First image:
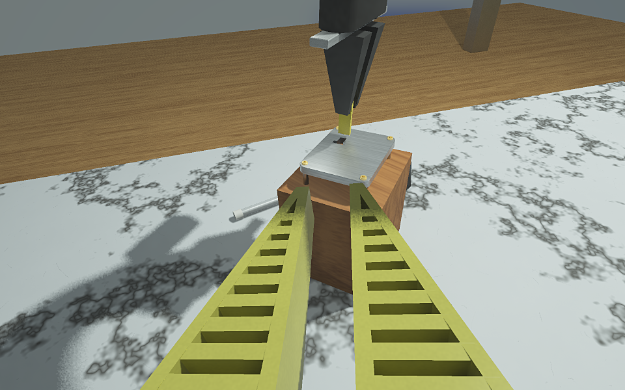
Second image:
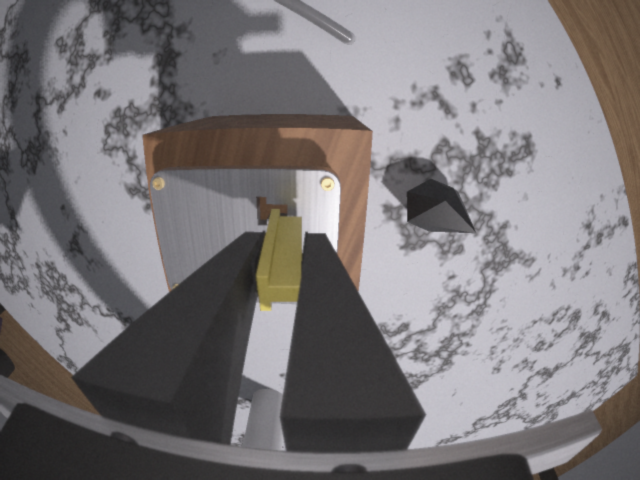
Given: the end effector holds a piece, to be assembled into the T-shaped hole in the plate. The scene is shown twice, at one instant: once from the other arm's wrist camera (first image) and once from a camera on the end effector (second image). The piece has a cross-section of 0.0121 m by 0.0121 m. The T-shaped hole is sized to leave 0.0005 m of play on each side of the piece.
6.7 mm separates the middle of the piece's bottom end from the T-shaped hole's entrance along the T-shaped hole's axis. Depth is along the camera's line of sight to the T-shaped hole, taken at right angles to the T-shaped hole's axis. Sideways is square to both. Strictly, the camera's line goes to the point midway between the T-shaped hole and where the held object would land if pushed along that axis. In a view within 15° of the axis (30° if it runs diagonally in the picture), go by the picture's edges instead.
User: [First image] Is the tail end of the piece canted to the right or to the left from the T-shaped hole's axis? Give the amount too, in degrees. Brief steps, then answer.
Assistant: Tip at x=345, y=132
10 mm back along its center line: x=346, y=122
If it were straight, that would be at x=346, y=122
The difference has a component of 0.5 px to the right
At about 1.02 px/mm, that's 0.5 / 1.02 = 0.5 mm
Its tail end leans asin(0.5 / 10) = 3° that way, so its tip points to the left
Answer: right, 3 deg

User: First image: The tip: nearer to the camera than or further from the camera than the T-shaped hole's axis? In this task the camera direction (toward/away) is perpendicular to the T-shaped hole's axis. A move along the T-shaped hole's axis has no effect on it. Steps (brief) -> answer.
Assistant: The first image: tip at x=345, y=132, T-shaped hole at x=341, y=140
The second image: tip at x=287, y=222, T-shaped hole at x=271, y=211
Let g be the gap along the axis, d the offset away from the first image's camera, and s the offset to the right in the first image
s ≈ 4.7 mm
In the first image it looks 8.7 mm out along the axis: 0.88 g + 0.48 d = 8.7
In the second image it looks 1.6 mm out along the axis: 0.38 g - 0.67 d + 0.63 s = 1.6
Solving: g = 6.7 mm, d = 5.8 mm
Answer: further

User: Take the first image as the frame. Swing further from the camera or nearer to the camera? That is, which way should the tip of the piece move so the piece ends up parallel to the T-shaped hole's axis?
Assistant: further

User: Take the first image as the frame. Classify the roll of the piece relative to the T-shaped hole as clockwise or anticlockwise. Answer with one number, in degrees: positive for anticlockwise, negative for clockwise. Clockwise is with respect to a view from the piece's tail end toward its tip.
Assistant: 1
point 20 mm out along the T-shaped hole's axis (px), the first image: x=341, y=122
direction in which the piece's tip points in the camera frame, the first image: [-0.01, 0.82, 0.58]
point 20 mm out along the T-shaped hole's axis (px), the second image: x=263, y=230
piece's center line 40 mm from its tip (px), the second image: x=281, y=277
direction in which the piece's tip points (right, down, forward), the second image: [-0.05, -0.46, 0.89]
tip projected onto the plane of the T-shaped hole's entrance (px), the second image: x=288, y=216
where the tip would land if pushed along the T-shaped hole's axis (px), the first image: x=345, y=137
